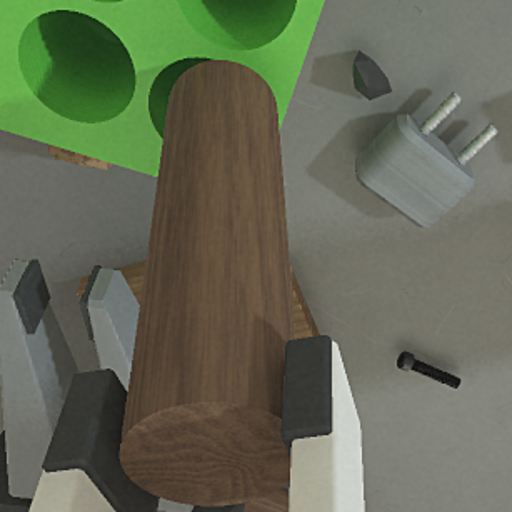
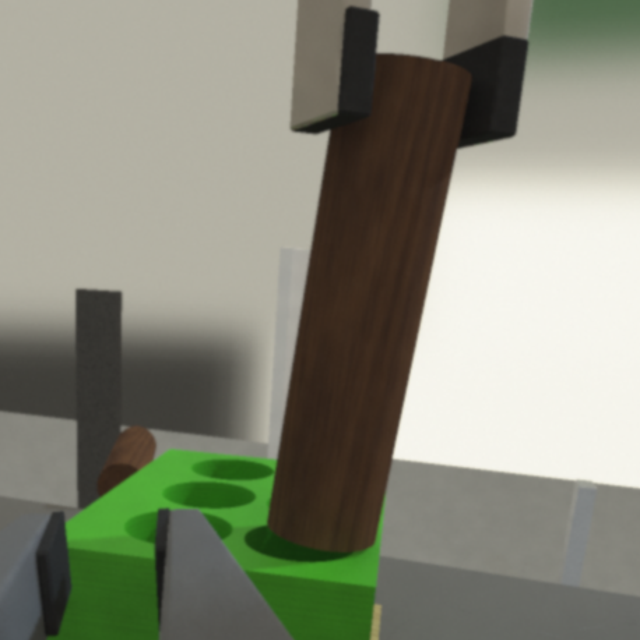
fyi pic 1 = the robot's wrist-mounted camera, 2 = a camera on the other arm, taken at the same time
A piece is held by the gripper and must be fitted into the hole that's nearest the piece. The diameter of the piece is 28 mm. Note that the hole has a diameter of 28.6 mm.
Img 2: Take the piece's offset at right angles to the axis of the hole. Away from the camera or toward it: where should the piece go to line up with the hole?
Toward it

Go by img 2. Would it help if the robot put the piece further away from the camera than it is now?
No

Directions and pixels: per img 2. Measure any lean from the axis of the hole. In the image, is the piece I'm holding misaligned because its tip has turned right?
No

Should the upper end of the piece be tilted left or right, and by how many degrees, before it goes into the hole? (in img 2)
Left, 5 degrees

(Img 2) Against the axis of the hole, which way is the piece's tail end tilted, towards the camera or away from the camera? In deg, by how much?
1° towards

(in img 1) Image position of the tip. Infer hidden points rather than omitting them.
[223, 113]

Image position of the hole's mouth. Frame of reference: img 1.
[203, 111]

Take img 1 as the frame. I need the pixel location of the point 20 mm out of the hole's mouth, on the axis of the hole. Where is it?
[193, 150]

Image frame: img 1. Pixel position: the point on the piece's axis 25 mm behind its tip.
[221, 167]

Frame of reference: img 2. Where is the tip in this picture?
[320, 529]

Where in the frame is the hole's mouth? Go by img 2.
[299, 541]

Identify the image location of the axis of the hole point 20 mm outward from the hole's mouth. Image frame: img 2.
[305, 465]

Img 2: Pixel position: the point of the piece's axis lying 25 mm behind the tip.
[338, 435]

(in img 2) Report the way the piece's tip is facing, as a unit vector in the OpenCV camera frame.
[-0.14, 0.94, 0.30]

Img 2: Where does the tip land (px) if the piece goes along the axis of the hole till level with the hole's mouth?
[320, 540]

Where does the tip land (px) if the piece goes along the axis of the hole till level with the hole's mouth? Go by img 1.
[224, 108]

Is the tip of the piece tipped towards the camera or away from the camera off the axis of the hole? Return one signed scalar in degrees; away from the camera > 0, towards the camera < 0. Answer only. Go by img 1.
-1

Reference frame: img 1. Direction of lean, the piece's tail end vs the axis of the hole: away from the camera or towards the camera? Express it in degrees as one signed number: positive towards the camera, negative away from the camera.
-1

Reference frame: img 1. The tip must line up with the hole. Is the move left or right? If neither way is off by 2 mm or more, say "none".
Left

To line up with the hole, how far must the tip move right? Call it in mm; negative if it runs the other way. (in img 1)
-4.9

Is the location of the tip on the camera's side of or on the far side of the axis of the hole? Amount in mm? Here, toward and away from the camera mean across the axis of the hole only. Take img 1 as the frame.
2.7 mm to the camera's side

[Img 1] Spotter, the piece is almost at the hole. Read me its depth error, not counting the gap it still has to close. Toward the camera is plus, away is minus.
+2.7 mm

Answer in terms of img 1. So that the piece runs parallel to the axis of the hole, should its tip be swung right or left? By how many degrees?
5° right

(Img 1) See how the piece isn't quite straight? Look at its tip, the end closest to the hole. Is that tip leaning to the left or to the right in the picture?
Left
